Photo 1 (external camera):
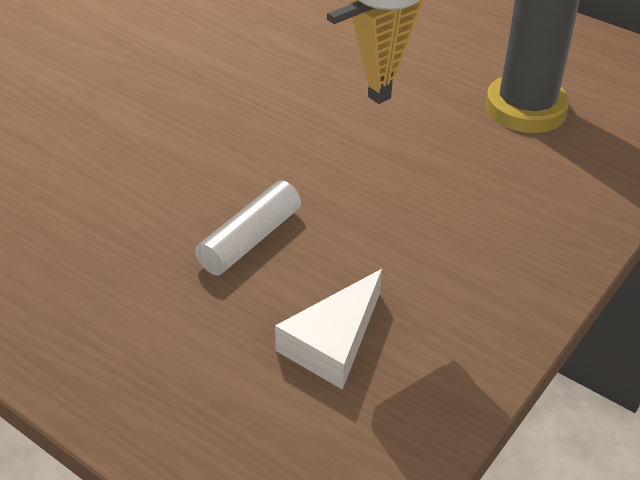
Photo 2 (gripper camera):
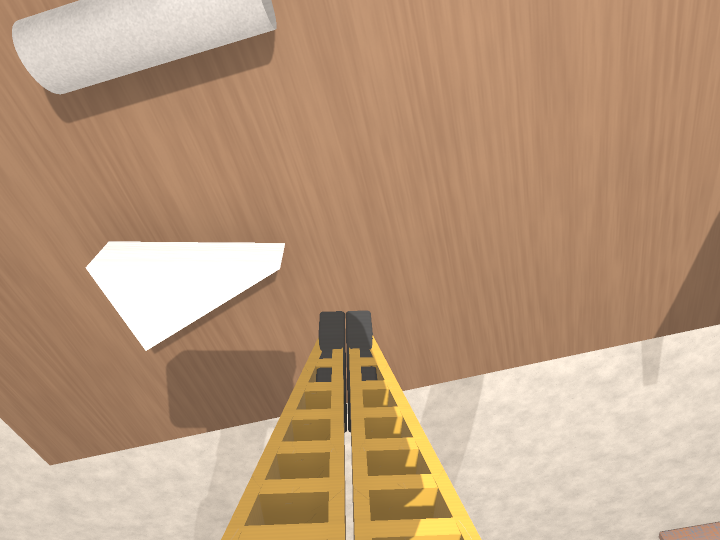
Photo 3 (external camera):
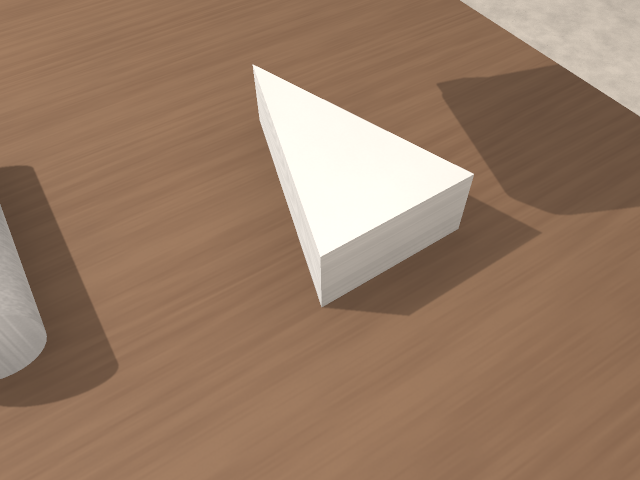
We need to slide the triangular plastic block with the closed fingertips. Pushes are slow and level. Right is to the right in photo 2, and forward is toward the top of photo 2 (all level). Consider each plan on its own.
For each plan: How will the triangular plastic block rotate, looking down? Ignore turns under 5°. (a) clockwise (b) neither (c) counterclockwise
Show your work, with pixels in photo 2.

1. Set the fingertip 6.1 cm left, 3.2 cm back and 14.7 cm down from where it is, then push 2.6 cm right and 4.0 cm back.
Center of mass: (177, 283)
Path: (240, 215) to (290, 270)
Looking along the push, its line passes 6.5 cm left of the center of mass.
Pushing on the left turns it clockwise.
Answer: a

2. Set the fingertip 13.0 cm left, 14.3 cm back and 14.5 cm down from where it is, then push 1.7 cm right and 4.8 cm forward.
Center of mass: (177, 283)
Path: (164, 358) to (174, 303)
The line of the push goes through the center of mass.
The fingertip meets that side 53° from head-on, so it slides along it, and the force ends up left of the center of mass.
That turns it clockwise.
Answer: a

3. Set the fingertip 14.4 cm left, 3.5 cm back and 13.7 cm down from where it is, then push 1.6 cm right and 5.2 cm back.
Center of mass: (177, 283)
Path: (93, 229) to (144, 302)
Looking along the push, its line passes 2.2 cm right of the center of mass.
Pushing on the right turns it counterclockwise.
Answer: c

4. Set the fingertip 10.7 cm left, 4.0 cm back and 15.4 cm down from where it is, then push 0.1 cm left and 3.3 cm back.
Center of mass: (177, 283)
Path: (168, 223) to (178, 269)
Looking along the push, its line passes 0.1 cm right of the center of mass.
That leaves almost no lever to turn it.
Answer: b

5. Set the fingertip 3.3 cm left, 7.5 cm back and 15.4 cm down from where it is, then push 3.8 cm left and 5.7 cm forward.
Center of mass: (177, 283)
Path: (294, 269) to (222, 189)
Looking along the push, its line passes 6.4 cm right of the center of mass.
Pushing on the right turns it counterclockwise.
Answer: c

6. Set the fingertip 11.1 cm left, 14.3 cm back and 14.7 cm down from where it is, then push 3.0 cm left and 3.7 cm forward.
Center of mass: (177, 283)
Path: (192, 356) to (137, 316)
Looking along the push, its line passes 4.3 cm left of the center of mass.
Pushing on the left turns it clockwise.
Answer: a
